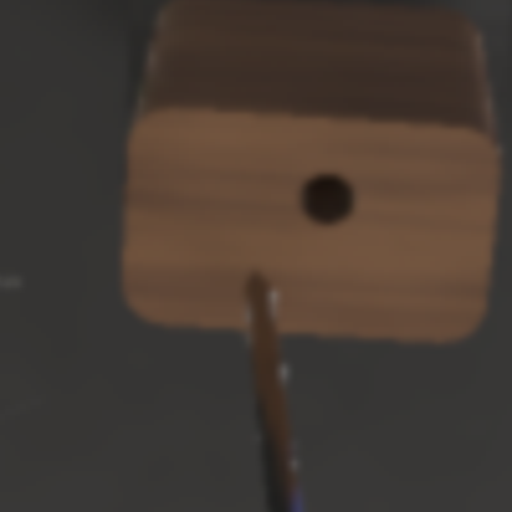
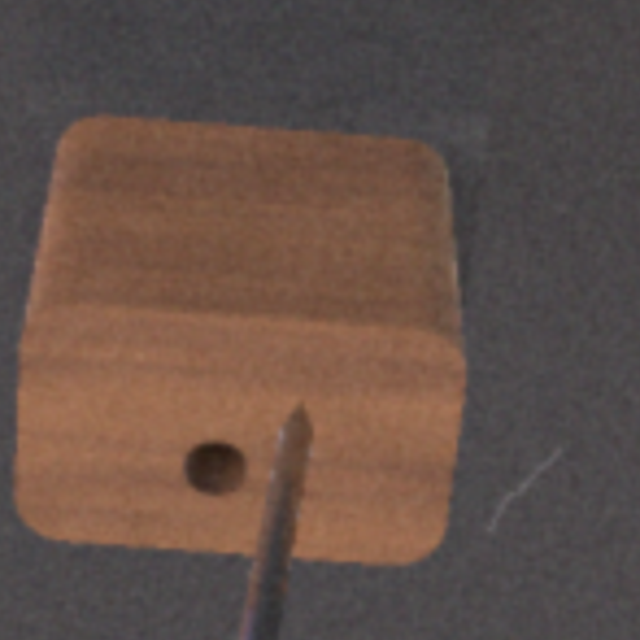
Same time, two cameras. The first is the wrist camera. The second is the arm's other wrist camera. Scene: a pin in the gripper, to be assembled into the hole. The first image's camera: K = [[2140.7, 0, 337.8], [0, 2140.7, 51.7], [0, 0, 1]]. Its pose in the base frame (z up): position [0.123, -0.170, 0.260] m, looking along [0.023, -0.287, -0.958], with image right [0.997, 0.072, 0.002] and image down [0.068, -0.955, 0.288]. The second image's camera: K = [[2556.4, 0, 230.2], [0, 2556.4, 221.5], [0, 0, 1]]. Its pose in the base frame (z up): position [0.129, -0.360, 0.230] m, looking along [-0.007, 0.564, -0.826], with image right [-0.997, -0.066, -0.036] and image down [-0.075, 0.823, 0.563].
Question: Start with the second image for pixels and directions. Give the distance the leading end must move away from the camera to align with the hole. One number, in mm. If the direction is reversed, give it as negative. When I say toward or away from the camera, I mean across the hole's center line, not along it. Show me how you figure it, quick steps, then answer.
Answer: The second image: leading end at x=301, y=404, hole at x=215, y=468
The first image: leading end at x=255, y=271, hole at x=327, y=199
Let g be the gap along the axis, d the offset away from the second image's camera, and s the offset to the right in the second image
s ≈ 6.2 mm
In the second image it looks -5.1 mm out along the axis: 0.58 g + 0.82 d - 0.02 s = -5.1
In the first image it looks 6.5 mm out along the axis: 0.43 g - 0.9 d - 0.01 s = 6.5
Solving: g = 1.0 mm, d = -6.8 mm
Answer: 6.8

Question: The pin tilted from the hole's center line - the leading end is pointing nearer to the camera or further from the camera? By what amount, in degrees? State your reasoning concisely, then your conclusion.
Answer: Leading end at x=301, y=404
20 mm back along its center line: x=271, y=569
If it were straight, that would be at x=300, y=571
The difference has a component of 0.1 px nearer to the camera
At about 12.07 px/mm, that's 0.1 / 12.07 = 0.0 mm
Its back end leans asin(0.0 / 20) = 0° that way
Answer: 0 degrees

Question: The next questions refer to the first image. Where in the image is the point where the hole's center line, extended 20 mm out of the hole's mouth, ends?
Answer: x=325, y=307

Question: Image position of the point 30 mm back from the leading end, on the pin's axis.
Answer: x=277, y=453

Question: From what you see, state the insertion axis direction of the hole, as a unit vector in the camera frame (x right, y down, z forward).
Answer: [0.00, -0.37, 0.93]

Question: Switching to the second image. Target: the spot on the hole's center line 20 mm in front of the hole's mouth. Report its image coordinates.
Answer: x=205, y=638

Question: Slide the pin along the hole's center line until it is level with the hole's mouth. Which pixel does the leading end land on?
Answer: x=302, y=396

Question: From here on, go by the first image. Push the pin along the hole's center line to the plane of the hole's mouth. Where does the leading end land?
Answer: x=255, y=265

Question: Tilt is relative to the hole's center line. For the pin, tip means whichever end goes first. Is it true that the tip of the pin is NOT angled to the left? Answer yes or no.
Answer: no
